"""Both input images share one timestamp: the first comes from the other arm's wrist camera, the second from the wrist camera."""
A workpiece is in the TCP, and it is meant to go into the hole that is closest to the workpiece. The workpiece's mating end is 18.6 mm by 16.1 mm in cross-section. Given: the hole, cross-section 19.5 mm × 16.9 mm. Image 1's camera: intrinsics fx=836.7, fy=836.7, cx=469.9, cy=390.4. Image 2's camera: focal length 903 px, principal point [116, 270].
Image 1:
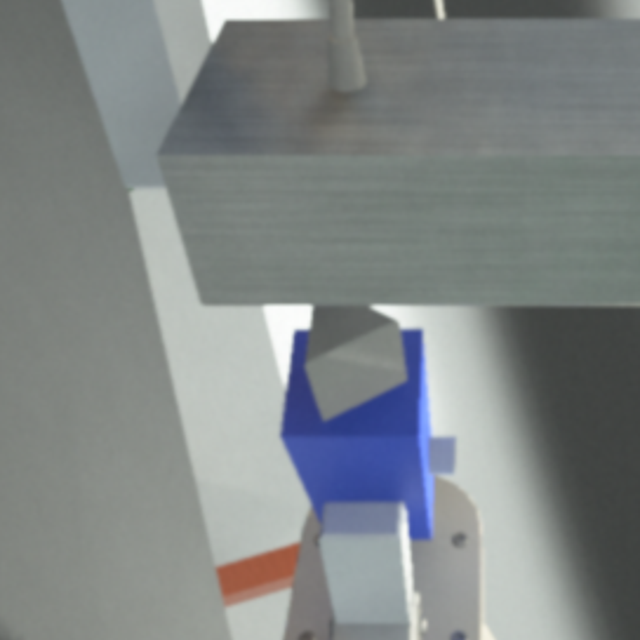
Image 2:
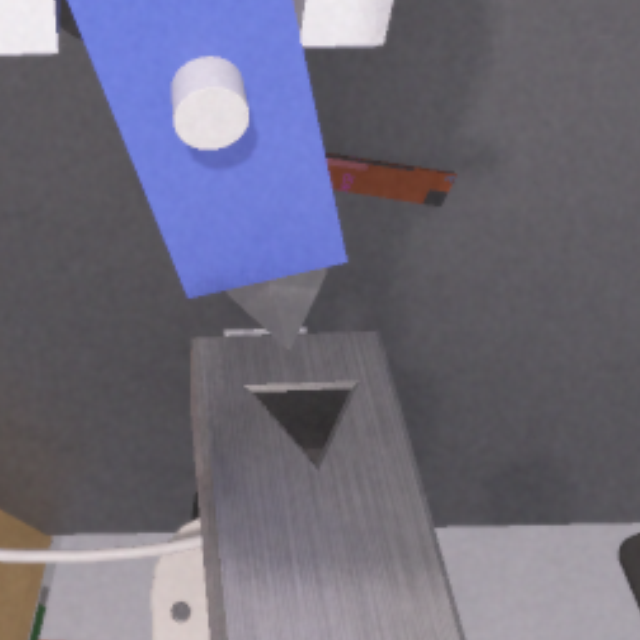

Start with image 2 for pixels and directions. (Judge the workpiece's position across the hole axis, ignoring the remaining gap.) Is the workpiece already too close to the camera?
No

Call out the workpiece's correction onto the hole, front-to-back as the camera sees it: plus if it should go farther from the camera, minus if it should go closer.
-5 mm

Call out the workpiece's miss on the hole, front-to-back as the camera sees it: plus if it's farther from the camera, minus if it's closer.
+5 mm

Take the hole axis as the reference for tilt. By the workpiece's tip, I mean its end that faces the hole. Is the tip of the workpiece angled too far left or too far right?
Too far right

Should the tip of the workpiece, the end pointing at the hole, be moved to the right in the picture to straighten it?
No

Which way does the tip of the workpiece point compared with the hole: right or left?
Right

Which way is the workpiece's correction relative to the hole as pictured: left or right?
Right

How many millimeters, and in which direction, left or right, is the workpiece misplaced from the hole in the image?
7 mm, left

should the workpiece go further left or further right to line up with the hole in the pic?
further right
